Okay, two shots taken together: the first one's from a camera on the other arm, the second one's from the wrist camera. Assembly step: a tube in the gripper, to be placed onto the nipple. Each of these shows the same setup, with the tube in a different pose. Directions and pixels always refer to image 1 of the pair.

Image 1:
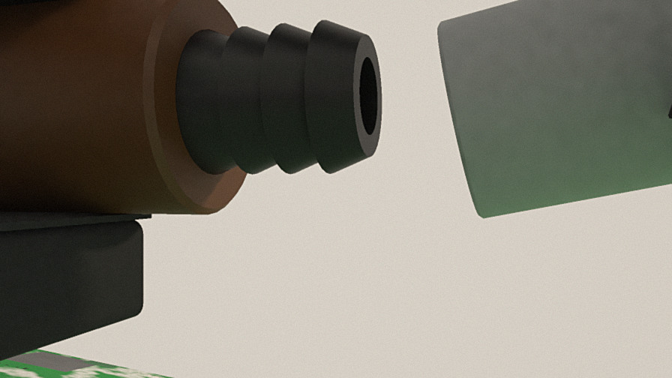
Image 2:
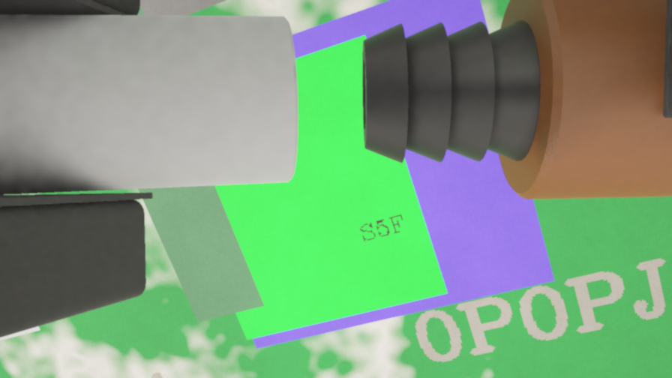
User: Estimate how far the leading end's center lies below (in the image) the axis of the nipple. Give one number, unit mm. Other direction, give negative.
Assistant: +2
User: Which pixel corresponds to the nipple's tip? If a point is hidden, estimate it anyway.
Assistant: (369, 96)

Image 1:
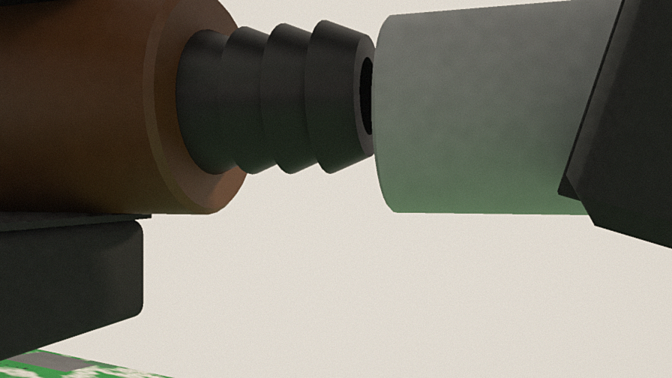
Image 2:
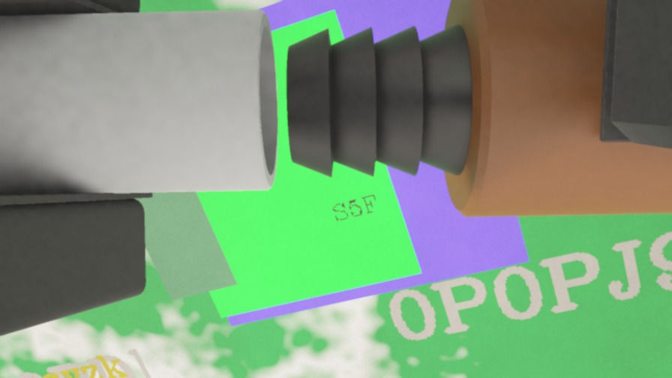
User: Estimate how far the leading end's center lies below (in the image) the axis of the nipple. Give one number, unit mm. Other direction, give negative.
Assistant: +2
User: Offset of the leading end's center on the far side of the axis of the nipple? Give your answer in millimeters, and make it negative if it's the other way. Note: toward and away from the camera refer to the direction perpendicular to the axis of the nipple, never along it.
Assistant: -1
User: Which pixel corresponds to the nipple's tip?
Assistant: (369, 96)
